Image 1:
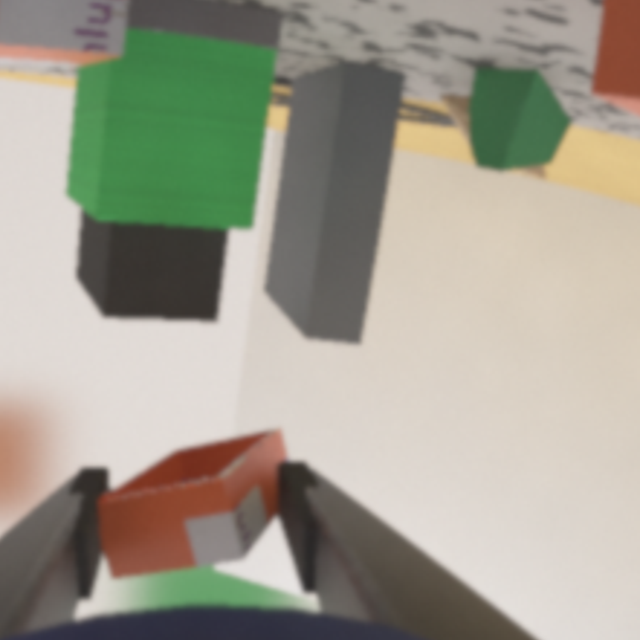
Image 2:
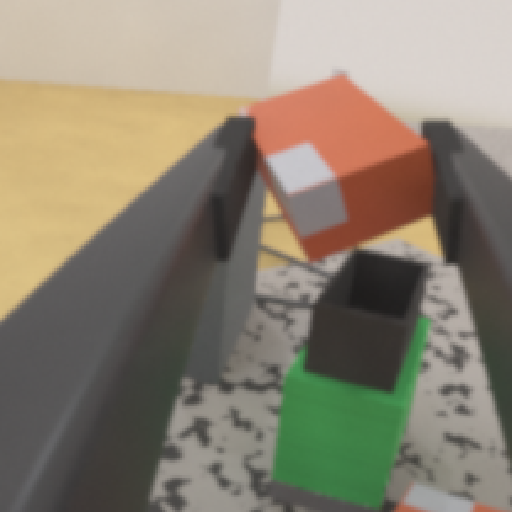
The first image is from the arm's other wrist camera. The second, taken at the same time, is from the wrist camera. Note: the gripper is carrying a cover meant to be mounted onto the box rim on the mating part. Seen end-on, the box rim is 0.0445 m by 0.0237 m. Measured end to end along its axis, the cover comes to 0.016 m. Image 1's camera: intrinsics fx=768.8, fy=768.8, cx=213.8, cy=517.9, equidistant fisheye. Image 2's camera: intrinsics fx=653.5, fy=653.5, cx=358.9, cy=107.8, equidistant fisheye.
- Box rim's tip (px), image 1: [139, 297]
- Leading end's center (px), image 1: [194, 461]
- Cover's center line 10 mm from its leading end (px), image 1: [206, 504]
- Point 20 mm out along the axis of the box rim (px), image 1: [132, 380]
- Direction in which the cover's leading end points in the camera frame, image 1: [-0.25, -0.94, -0.23]
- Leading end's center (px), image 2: [336, 186]
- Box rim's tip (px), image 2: [377, 281]
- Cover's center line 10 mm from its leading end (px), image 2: [326, 148]
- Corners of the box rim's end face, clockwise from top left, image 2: [354, 246], [431, 262], [407, 326], [312, 303]
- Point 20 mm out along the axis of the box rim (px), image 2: [390, 212]
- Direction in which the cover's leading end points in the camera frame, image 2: [0.20, 0.89, 0.40]
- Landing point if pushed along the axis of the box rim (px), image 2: [318, 306]
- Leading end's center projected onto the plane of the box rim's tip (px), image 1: [210, 323]

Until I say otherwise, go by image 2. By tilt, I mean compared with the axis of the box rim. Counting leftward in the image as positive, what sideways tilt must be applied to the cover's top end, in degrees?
-19°

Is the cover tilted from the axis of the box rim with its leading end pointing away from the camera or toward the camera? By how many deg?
17° away

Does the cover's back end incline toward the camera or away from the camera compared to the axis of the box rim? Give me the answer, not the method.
Toward

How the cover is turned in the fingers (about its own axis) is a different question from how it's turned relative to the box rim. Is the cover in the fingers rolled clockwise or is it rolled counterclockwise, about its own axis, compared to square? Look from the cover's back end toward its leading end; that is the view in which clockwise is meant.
Counterclockwise

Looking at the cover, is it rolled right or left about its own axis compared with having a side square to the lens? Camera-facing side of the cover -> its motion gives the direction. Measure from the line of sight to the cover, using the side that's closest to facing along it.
Right

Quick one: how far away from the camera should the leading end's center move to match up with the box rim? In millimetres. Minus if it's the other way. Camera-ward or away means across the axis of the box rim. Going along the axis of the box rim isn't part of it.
20.8

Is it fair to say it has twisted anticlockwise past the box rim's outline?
Yes

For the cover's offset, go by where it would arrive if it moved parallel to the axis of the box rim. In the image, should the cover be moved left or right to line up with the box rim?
Right

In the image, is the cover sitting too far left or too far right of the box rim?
Left

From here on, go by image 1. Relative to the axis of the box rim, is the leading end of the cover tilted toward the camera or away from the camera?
Away

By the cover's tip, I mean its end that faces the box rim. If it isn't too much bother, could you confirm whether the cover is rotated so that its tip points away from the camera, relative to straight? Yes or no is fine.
Yes

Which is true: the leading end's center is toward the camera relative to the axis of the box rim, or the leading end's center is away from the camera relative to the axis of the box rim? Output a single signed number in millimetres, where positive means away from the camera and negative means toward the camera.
-19.5

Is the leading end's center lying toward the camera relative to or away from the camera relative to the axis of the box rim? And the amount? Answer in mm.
19.5 mm toward
